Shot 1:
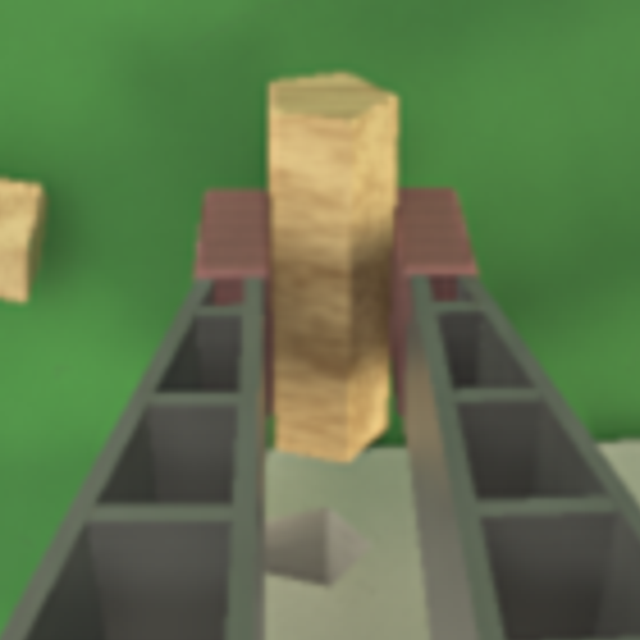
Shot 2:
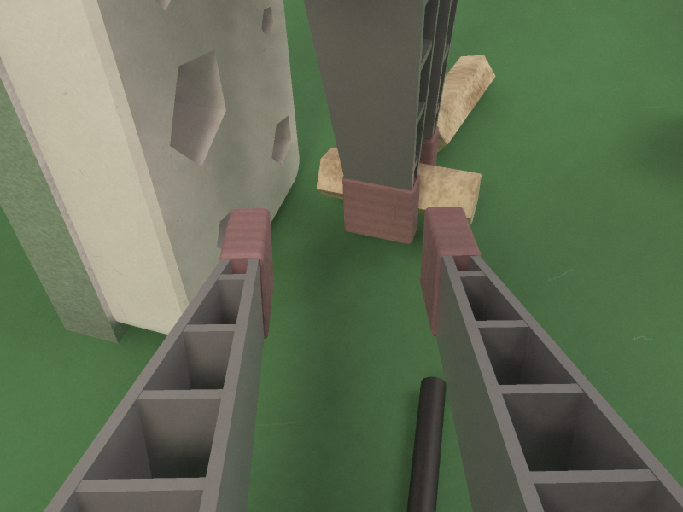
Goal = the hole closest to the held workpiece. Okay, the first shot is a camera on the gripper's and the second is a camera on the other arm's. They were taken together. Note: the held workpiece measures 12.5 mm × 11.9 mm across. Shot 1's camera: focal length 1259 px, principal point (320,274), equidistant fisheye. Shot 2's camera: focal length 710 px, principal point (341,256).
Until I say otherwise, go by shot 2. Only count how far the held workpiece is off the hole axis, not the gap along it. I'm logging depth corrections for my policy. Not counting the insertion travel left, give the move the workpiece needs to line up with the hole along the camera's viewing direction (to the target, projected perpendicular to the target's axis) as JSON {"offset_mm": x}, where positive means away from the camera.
{"offset_mm": -2.5}
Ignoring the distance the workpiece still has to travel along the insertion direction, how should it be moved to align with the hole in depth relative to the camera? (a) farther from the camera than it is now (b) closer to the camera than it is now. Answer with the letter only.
b
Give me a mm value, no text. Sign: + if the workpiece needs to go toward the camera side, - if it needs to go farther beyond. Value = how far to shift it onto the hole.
2.5
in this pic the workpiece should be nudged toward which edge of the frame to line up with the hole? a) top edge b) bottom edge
a
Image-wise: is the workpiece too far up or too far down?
Too far down
